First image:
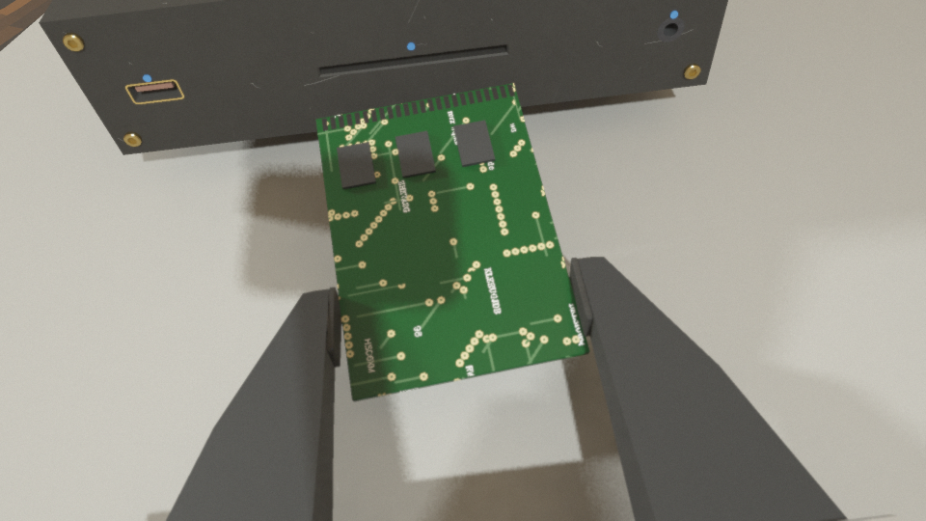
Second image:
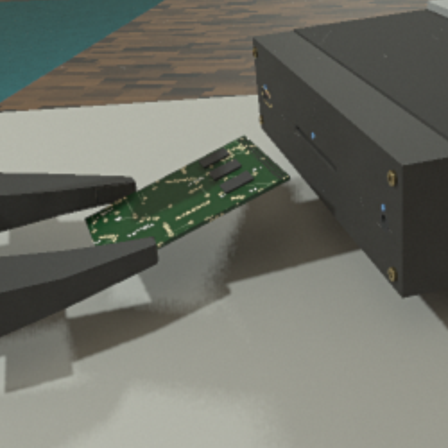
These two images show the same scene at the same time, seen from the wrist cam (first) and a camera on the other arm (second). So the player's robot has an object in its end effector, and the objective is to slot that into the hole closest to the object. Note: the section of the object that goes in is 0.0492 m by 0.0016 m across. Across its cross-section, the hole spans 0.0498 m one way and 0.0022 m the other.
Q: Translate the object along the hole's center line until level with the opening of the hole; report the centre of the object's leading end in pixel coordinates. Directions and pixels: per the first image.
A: (412, 60)
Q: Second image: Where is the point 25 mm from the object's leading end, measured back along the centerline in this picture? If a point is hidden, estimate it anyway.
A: (205, 187)
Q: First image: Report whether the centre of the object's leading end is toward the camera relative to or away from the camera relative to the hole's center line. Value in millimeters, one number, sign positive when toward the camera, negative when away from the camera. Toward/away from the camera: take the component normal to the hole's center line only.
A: 0
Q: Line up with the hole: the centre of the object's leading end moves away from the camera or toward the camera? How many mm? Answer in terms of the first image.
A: 0 mm
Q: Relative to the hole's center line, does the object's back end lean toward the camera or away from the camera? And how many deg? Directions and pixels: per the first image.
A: Away, 16°
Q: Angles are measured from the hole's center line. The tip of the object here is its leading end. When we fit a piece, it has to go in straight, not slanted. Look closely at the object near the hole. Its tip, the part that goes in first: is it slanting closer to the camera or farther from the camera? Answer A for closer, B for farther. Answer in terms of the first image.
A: A
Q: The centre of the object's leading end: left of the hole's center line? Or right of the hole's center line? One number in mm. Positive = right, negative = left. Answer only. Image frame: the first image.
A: 0
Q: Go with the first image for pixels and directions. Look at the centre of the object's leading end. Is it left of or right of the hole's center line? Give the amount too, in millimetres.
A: 0 mm
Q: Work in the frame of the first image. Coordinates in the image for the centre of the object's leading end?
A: (415, 102)
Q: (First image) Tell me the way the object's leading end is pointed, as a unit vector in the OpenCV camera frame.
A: [-0.19, -0.90, 0.39]
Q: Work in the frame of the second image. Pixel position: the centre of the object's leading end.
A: (266, 155)
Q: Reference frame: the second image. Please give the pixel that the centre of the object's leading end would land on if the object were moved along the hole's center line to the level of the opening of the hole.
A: (314, 147)
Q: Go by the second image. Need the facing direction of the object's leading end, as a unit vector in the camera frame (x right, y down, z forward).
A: [0.88, -0.48, 0.08]
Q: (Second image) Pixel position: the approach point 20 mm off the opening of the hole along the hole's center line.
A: (261, 156)
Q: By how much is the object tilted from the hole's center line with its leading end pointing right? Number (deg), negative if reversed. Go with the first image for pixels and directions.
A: -6
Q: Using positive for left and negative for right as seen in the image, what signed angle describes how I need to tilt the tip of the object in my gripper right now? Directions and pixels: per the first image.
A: -6°
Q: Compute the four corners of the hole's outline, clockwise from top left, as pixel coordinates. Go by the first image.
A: (318, 68), (506, 45), (507, 53), (320, 75)
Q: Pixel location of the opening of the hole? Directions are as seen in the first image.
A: (413, 60)
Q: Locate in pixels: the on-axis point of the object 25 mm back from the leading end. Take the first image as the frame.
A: (433, 189)
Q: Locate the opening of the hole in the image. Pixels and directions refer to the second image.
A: (314, 147)
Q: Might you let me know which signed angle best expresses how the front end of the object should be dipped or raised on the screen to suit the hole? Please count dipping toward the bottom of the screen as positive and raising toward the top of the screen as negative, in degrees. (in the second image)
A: +17°
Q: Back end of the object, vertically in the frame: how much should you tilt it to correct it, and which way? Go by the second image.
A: 17°, up
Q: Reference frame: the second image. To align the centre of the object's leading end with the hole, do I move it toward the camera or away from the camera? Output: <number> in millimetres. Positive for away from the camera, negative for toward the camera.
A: 0
